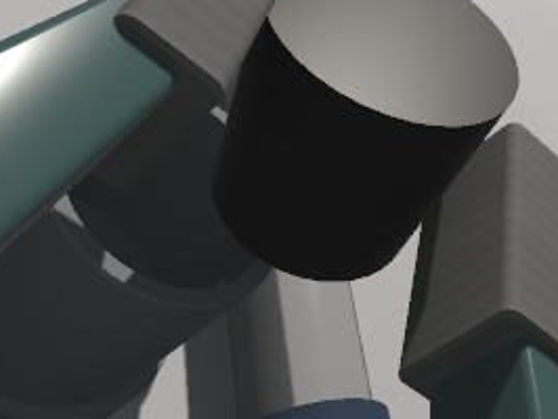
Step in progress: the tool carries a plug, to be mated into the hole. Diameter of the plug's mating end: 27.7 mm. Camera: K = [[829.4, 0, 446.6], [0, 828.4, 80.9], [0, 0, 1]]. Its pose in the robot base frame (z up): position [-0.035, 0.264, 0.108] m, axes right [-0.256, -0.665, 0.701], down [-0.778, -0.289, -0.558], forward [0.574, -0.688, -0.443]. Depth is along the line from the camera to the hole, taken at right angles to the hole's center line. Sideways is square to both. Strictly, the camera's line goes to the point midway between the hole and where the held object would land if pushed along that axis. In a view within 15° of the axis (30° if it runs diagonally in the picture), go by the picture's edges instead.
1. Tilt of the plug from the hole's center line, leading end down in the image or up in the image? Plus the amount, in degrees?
19° down

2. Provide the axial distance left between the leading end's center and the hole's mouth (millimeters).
8.7

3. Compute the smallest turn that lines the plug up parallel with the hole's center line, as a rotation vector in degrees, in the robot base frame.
[19, -8, 0]

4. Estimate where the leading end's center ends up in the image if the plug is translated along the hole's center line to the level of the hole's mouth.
x=271, y=229

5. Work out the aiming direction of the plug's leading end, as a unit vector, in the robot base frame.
[-0.14, -0.32, -0.94]

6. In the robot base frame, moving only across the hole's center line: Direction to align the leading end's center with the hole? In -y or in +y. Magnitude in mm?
14.0 mm +y

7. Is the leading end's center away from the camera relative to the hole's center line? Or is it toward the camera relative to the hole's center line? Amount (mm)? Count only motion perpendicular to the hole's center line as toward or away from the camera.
7.3 mm away

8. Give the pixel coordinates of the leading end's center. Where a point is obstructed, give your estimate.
x=313, y=196

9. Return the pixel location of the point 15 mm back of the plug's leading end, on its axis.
x=355, y=113

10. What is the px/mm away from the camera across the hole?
6.1

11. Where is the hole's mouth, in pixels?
x=174, y=181

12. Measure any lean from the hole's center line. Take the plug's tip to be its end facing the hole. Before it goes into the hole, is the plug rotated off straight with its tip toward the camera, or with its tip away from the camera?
It's rotated with its tip away from the camera.

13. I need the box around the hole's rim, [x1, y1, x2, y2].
[60, 84, 269, 289]
